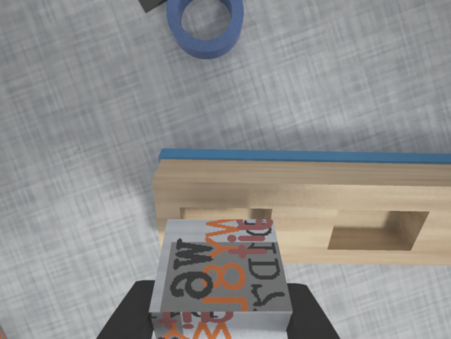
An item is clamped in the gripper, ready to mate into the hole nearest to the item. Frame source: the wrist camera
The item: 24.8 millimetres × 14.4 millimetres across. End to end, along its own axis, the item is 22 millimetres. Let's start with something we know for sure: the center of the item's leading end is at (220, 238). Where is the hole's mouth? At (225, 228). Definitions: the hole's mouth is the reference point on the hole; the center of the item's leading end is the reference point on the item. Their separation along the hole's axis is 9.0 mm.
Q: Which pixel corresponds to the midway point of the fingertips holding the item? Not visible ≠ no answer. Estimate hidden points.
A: (221, 288)
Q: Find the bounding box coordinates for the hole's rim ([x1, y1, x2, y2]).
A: [179, 207, 272, 248]
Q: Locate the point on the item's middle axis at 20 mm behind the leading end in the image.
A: (220, 319)
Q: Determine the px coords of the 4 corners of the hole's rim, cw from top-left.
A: (179, 207), (272, 208), (267, 248), (182, 247)
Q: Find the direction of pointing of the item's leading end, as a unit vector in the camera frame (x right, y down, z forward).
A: [-0.02, -0.59, 0.81]
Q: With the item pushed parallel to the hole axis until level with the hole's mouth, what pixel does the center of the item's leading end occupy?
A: (220, 216)
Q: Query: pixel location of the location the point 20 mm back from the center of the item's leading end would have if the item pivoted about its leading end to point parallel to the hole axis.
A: (218, 313)
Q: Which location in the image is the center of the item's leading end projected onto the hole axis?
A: (225, 252)
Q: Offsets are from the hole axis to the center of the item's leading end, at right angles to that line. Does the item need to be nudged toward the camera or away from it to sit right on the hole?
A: Away from it
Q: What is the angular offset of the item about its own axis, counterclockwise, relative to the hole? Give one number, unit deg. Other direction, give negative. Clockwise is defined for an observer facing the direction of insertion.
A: 0
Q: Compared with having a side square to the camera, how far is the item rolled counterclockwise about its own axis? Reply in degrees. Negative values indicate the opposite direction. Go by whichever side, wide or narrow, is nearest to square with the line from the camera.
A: -1
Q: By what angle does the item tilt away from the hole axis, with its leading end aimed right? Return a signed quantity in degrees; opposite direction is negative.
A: -1
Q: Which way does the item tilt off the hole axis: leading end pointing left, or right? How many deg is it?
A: Left, 1 deg
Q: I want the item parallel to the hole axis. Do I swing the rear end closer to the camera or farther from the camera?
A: Closer
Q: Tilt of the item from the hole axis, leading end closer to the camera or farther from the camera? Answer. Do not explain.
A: Closer
